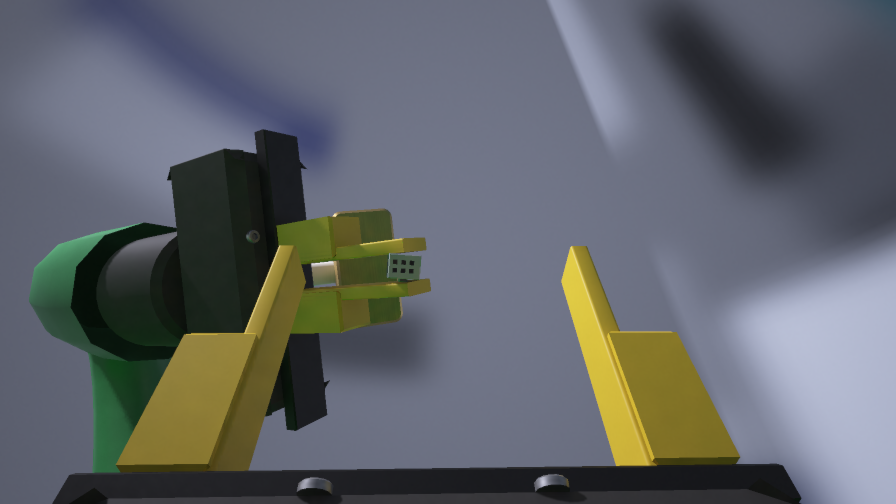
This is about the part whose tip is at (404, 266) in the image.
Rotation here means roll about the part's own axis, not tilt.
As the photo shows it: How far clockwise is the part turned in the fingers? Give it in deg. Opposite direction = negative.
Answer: 10
